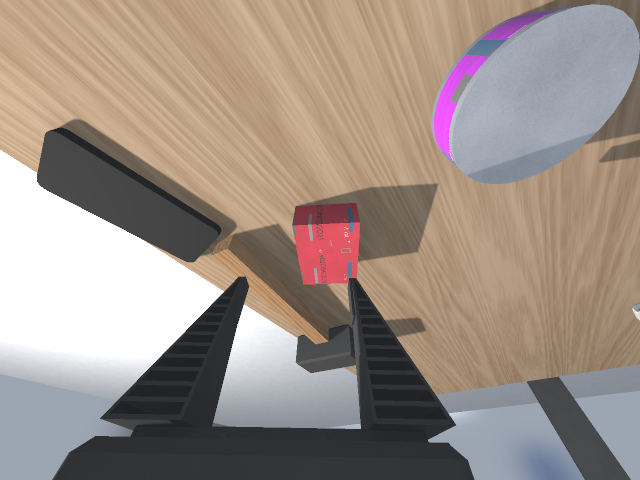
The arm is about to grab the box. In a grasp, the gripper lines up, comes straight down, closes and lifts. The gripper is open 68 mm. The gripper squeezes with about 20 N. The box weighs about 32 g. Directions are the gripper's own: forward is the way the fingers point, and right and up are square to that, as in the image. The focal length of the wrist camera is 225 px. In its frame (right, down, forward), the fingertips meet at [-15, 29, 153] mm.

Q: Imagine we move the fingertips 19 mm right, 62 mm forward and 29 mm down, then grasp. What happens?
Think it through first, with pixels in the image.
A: Open fingertips: [289, 249] and [359, 250]
Their height above the table: 19 mm
Way in: clear.
The fingers overlap it by 10 mm from their tips.
Width at the pads: 56 mm
Once gripped, the pads press on it head-on.
Weight: about 32 g
Center of mass: [327, 246], 0 mm horizontally from the middle of where it's gripped
The pads can hold that.
Answer: It's held firmly, and lifts cleanly.

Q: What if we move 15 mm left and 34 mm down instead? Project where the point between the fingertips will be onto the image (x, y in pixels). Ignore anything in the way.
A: [281, 309]

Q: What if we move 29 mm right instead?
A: [340, 282]

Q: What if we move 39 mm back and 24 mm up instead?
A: [287, 316]

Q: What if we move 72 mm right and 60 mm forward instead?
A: [385, 228]
